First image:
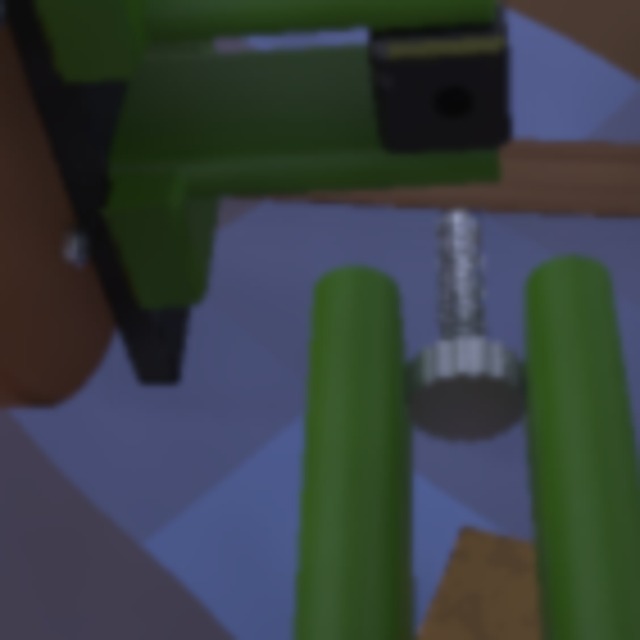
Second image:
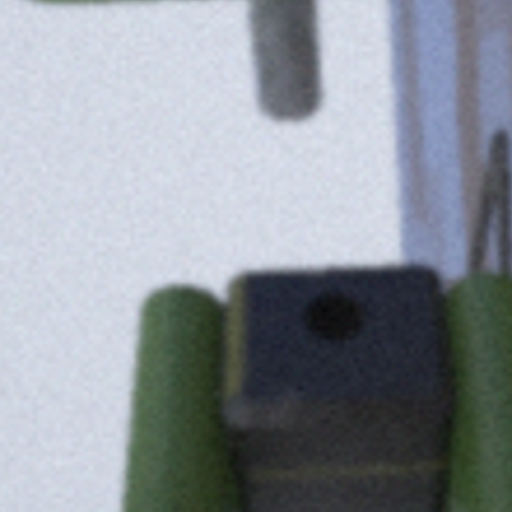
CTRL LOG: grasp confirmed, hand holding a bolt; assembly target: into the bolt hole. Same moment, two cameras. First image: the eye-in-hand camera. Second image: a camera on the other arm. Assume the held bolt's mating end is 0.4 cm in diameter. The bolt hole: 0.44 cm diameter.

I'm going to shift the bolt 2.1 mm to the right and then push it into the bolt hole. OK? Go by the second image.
Yes. It's already straight, so go ahead.
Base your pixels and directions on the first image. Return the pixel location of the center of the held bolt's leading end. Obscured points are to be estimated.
(458, 225)
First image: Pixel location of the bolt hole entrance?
(454, 102)
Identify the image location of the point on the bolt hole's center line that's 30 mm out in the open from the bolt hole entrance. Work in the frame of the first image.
(463, 335)
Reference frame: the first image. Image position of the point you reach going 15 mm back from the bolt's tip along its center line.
(464, 359)
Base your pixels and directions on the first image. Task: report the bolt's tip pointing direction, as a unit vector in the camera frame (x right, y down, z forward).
[-0.01, -0.63, 0.78]
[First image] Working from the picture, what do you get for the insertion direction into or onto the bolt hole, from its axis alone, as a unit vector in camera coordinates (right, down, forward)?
[-0.01, -0.64, 0.77]
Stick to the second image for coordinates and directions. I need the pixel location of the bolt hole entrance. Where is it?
(335, 317)
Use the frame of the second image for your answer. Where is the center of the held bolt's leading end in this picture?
(289, 103)
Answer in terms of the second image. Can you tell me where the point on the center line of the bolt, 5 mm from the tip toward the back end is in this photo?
(284, 34)
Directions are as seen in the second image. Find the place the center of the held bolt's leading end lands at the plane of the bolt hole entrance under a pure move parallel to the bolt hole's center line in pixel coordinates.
(304, 318)
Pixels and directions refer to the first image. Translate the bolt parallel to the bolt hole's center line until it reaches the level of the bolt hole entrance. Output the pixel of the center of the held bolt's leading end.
(452, 86)
